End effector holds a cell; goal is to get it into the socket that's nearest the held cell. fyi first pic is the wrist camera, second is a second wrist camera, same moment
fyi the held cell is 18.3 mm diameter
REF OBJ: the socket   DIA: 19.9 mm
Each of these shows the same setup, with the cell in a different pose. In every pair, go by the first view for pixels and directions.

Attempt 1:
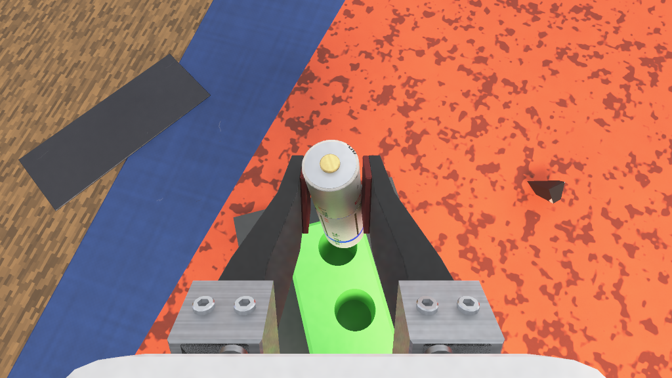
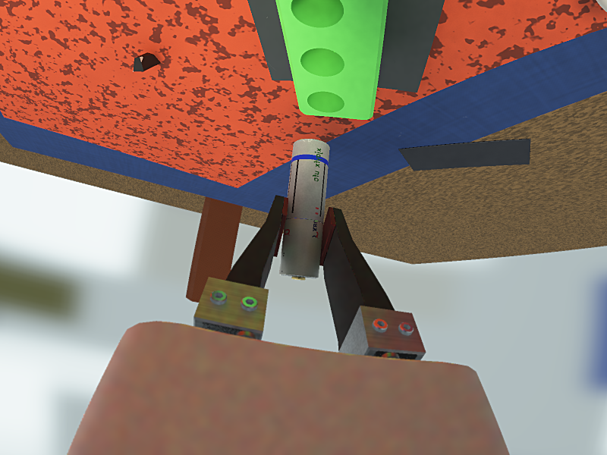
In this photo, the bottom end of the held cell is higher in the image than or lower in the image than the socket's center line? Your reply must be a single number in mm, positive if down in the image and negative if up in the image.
-2
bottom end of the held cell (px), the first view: (344, 228)
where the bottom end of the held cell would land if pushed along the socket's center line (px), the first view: (345, 243)

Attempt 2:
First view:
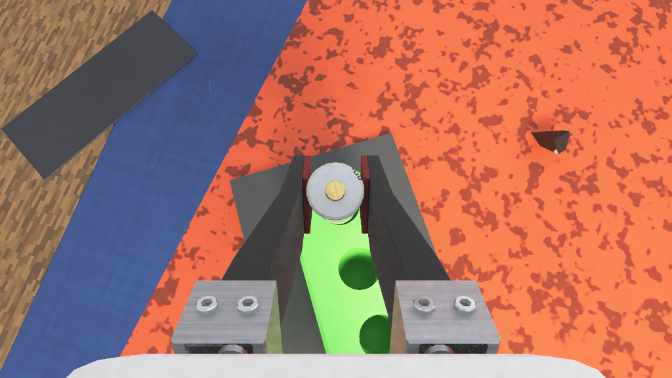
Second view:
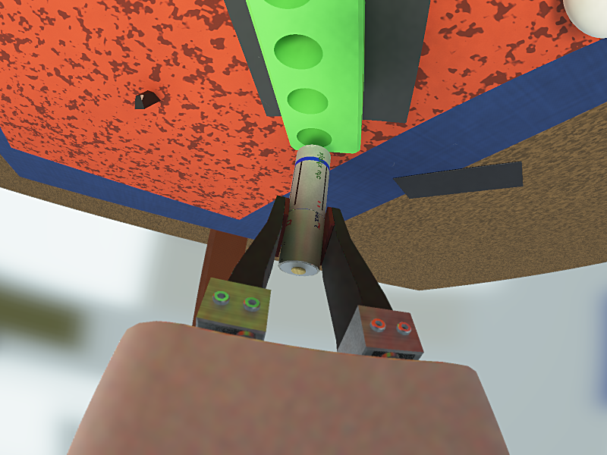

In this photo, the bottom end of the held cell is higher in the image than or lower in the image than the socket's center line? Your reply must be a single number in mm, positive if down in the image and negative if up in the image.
3
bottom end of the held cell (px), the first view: (337, 204)
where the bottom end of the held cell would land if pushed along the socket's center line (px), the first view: (337, 210)
